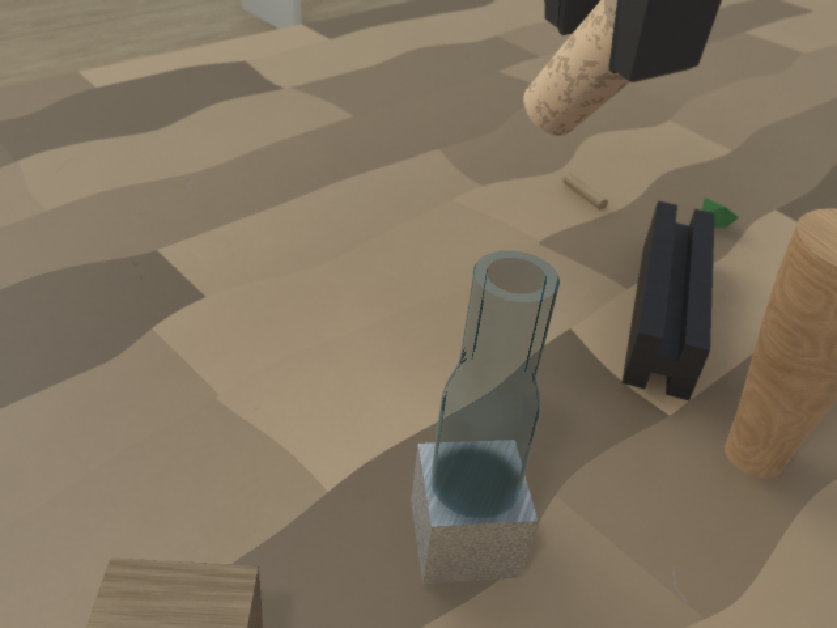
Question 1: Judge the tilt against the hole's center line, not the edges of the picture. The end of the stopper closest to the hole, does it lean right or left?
It leans left.
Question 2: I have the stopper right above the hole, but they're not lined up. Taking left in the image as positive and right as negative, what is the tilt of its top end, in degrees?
-25.9°
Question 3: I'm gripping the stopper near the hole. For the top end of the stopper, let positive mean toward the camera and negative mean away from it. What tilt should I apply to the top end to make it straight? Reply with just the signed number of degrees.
-22.6
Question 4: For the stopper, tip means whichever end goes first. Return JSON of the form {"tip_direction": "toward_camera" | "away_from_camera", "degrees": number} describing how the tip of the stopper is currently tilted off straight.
{"tip_direction": "away_from_camera", "degrees": 22.6}
